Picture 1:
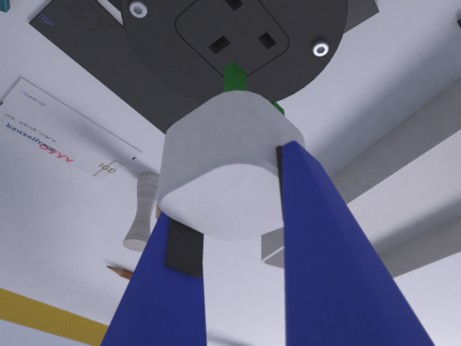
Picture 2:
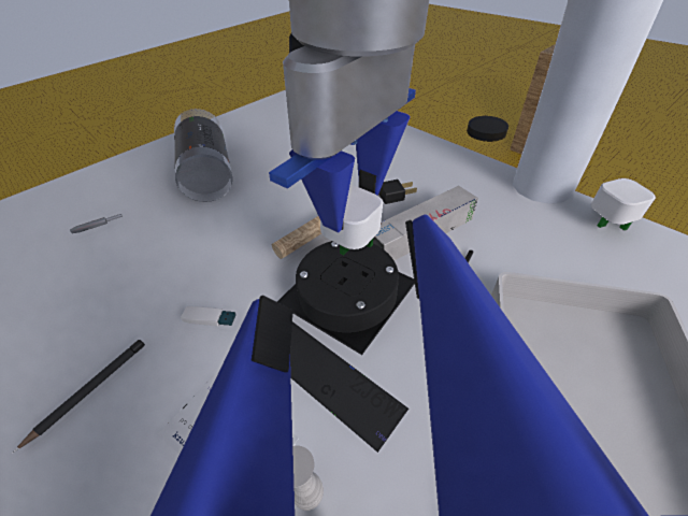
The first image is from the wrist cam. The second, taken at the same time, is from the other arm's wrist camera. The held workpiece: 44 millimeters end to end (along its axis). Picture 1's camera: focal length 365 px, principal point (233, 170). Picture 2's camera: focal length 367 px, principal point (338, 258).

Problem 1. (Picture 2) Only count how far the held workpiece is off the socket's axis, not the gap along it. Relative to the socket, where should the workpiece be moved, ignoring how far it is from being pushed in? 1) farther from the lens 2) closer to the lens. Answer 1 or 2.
1
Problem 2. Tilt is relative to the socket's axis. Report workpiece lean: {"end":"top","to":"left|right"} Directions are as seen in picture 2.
{"end":"top","to":"right"}
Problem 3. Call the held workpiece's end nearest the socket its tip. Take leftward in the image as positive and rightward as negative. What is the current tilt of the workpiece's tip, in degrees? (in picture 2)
3°
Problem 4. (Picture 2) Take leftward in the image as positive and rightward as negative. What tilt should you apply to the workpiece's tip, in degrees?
-3°
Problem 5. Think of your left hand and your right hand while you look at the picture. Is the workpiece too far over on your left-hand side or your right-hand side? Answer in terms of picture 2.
It's too far over on the right-hand side.
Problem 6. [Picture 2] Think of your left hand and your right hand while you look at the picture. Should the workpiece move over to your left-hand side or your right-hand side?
It should move over to the left-hand side.
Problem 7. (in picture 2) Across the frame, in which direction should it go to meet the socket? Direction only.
left
